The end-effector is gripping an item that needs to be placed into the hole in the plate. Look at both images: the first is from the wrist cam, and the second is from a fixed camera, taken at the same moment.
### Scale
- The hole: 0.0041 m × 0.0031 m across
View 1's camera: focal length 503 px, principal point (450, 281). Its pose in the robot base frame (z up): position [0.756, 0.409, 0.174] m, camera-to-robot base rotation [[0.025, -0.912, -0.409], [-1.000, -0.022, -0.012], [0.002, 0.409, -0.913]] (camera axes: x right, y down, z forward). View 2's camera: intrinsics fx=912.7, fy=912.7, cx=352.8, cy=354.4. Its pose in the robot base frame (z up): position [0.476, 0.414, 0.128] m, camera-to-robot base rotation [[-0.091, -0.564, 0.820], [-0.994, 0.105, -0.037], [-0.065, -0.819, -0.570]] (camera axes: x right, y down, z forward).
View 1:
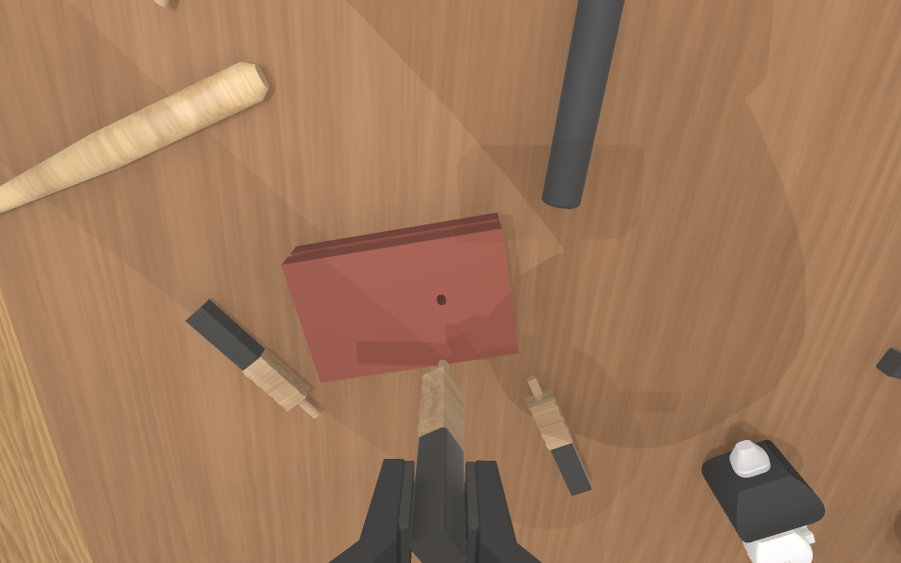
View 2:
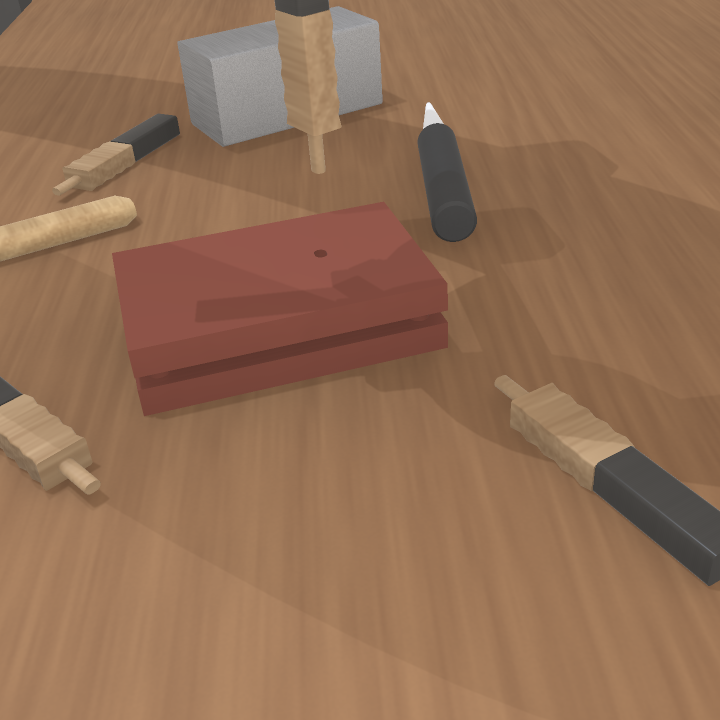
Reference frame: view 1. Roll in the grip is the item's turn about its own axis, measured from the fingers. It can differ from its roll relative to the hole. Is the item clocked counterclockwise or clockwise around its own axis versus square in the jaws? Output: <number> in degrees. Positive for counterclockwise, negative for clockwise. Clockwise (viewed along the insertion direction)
31

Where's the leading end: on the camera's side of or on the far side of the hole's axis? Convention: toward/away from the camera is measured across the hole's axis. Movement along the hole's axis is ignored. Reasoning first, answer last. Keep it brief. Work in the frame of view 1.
View 1: leading end at (443, 364), hole at (441, 299)
View 2: leading end at (318, 170), hole at (320, 253)
Let g be the gap along the axis, d the offset away from view 1's camera, and s the offset to the right in view 1
s ≈ 1.2 mm
In view 1 it looks 19.6 mm out along the axis: 0.44 g + 0.9 d - 0.01 s = 19.6
In view 2 it looks 18.6 mm out along the axis: 0.88 g - 0.47 d + 0.01 s = 18.6
Solving: g = 26.0 mm, d = 9.1 mm
Final answer: far side

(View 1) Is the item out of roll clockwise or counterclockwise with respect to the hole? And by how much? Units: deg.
19° counterclockwise

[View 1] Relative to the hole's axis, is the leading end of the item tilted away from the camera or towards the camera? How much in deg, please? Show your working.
If it were straight, the item would be seen about 33° from end-on
It's seen about 33° from end-on
Its rear end leans 33 - 33 = 0°
Final answer: 0°

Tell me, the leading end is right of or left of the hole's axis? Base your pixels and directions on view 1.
right

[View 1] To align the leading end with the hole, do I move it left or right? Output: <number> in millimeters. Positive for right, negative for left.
-1.2

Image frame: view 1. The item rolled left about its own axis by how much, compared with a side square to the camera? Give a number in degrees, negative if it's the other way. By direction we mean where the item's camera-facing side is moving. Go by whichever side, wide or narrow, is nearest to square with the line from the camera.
31

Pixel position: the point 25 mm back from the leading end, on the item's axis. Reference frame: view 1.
(442, 418)

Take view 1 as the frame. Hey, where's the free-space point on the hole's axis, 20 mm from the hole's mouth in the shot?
(440, 328)

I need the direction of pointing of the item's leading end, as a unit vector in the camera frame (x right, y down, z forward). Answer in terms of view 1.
[0.01, -0.41, 0.91]

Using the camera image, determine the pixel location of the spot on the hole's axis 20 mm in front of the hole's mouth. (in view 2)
(313, 179)

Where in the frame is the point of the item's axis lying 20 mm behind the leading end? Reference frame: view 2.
(309, 83)

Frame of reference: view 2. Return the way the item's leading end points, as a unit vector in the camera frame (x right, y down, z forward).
[0.07, 0.82, 0.57]

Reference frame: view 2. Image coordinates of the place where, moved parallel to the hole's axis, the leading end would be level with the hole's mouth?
(327, 270)

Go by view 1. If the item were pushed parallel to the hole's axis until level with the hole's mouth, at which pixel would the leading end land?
(444, 323)
